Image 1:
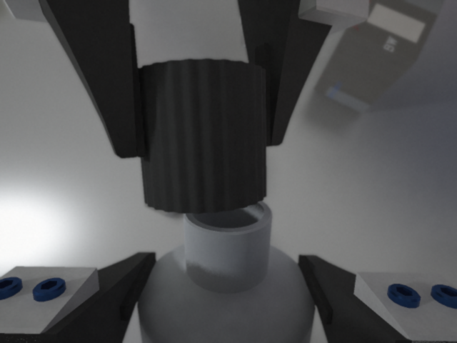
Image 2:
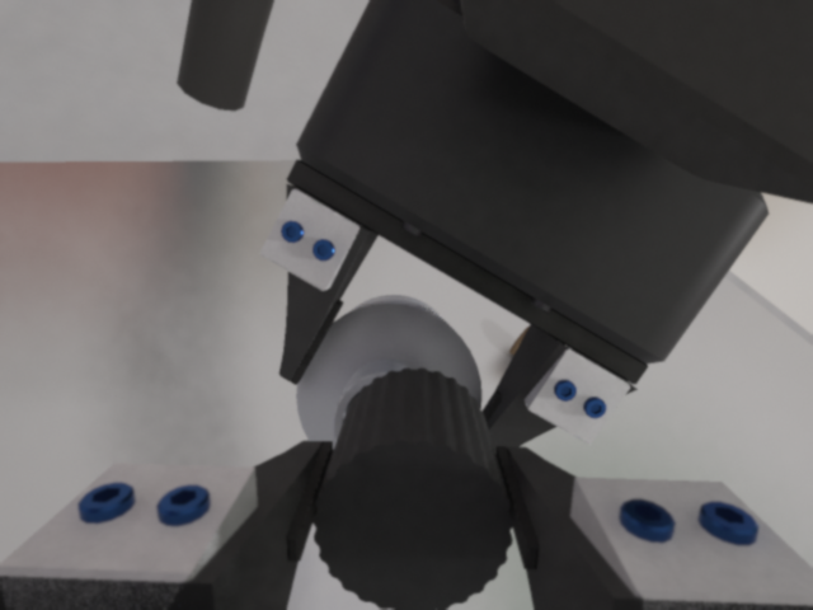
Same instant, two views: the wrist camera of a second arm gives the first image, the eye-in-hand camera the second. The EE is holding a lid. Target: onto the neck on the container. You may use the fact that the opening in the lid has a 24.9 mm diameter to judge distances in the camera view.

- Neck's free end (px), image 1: (227, 209)
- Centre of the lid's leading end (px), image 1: (206, 194)
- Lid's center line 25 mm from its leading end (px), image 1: (201, 92)
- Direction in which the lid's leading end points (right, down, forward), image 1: [0.04, 0.99, 0.17]
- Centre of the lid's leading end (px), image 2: (414, 435)
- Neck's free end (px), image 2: (386, 425)
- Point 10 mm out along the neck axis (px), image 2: (384, 441)
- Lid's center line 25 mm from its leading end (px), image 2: (412, 513)
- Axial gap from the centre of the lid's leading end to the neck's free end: 6 mm
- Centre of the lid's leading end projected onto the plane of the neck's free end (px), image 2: (414, 426)
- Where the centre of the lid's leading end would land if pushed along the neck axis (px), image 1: (206, 214)
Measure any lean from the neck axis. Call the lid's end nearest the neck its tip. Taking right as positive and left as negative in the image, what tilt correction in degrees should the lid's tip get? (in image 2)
-1.8°
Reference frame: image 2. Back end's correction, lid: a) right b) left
a
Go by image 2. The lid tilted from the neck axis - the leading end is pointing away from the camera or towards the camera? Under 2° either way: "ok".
Towards
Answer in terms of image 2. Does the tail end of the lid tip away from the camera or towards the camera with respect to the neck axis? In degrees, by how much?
Away, 9.6°
